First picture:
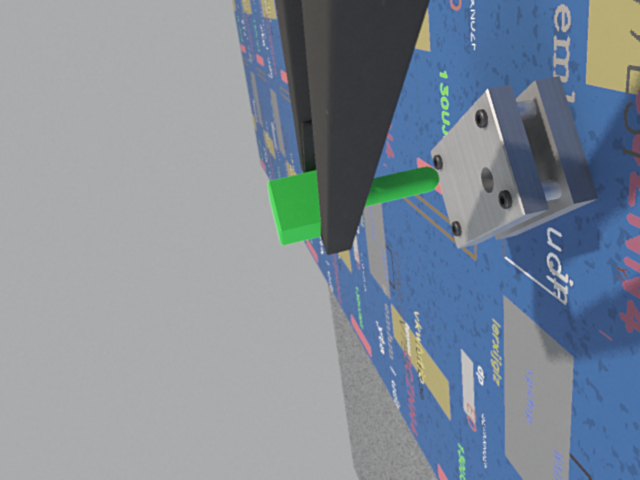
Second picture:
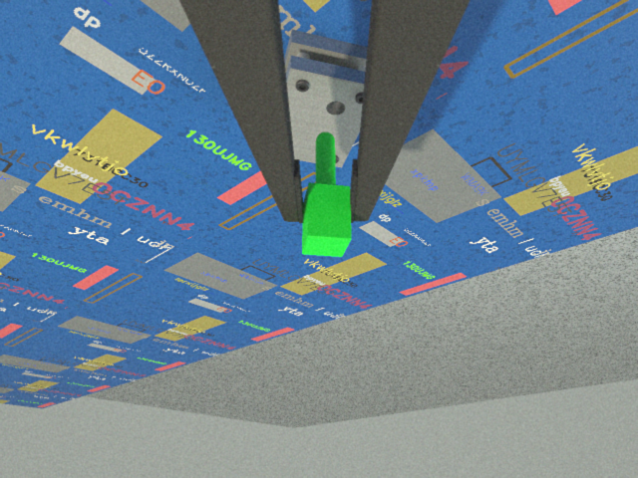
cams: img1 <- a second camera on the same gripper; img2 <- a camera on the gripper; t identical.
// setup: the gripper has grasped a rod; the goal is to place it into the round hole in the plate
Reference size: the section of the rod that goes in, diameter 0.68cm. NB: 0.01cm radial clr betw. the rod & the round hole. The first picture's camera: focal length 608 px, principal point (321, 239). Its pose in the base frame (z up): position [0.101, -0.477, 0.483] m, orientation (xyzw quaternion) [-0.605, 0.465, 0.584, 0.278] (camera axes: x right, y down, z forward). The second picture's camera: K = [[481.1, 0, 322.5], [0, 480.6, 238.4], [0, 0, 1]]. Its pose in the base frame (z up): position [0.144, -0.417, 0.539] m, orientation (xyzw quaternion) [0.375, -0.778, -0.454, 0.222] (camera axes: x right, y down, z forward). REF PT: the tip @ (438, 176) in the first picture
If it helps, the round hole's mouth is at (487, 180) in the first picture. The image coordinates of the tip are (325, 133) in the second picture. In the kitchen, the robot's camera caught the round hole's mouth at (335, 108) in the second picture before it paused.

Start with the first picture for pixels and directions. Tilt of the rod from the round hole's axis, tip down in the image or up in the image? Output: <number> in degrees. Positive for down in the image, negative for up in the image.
-1.6
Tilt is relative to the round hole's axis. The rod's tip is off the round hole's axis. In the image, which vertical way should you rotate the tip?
Down
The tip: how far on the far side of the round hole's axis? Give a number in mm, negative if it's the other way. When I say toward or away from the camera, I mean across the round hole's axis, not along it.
2
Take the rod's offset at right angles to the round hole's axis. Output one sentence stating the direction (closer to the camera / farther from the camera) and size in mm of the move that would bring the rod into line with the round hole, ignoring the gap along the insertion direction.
Move it 2 mm closer to the camera.
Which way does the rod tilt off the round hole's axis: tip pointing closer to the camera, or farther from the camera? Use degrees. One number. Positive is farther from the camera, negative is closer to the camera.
-3.4
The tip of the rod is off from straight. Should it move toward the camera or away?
away
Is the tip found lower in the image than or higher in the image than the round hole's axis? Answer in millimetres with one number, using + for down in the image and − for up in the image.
-4
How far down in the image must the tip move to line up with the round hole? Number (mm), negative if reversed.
4
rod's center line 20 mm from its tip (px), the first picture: (365, 193)
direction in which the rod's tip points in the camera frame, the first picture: [0.97, -0.23, 0.10]
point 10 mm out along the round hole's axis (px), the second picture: (336, 129)
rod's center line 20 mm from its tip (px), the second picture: (325, 182)
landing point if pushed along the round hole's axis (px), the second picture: (325, 107)
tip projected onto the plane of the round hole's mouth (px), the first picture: (482, 167)
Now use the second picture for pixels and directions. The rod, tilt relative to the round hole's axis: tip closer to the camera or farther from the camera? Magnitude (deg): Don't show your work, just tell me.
3.8 degrees closer
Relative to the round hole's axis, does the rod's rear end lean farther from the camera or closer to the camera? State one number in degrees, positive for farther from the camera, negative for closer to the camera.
3.8
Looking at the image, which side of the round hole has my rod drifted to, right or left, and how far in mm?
Left, 4 mm
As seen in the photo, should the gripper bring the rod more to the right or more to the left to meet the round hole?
It should bring it more to the right.
